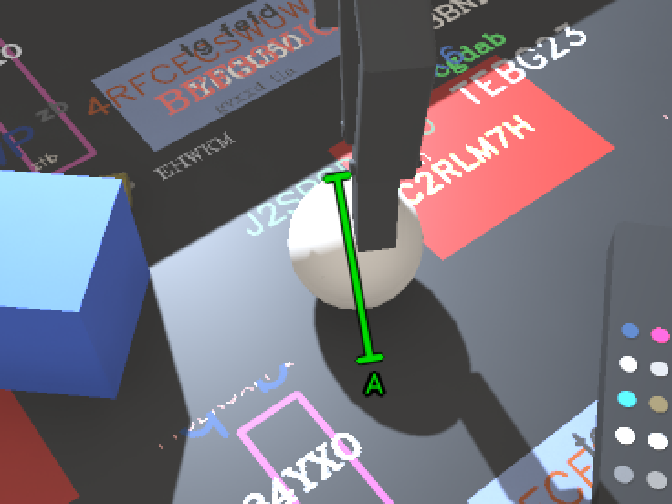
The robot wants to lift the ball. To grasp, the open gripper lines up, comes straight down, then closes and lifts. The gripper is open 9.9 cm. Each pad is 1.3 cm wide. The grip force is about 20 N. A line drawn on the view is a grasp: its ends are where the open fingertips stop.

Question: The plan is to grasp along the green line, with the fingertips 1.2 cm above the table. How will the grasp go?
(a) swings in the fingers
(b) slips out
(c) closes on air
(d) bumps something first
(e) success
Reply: e
